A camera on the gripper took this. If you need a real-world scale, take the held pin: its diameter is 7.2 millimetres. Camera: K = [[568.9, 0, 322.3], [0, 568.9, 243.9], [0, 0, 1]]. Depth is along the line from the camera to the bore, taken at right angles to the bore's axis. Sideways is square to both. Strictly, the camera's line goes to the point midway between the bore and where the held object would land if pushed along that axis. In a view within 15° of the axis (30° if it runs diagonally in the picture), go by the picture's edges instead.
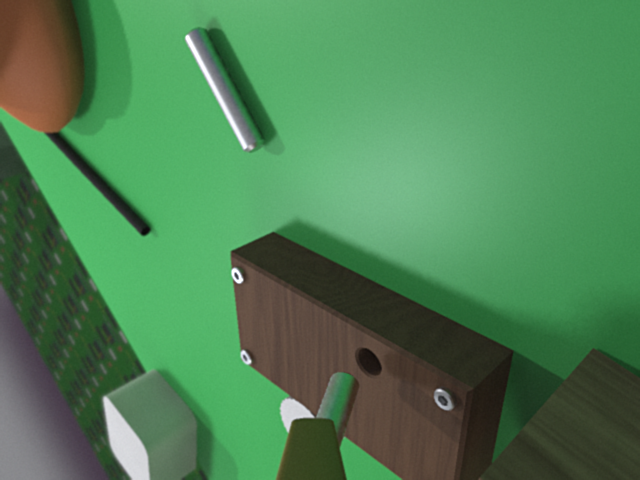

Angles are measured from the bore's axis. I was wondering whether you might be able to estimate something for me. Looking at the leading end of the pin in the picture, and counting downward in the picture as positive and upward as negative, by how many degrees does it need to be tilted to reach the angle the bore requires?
+27°
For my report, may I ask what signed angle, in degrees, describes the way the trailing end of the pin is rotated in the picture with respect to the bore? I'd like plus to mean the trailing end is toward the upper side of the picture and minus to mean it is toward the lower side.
-27°
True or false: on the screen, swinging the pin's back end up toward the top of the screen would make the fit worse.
False
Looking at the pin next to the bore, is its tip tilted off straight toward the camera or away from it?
Its tip is tilted off away from the camera.
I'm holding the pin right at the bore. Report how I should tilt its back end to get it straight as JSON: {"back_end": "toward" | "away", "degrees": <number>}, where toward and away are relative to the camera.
{"back_end": "away", "degrees": 9}
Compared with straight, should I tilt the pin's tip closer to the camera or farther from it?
Closer to the camera.
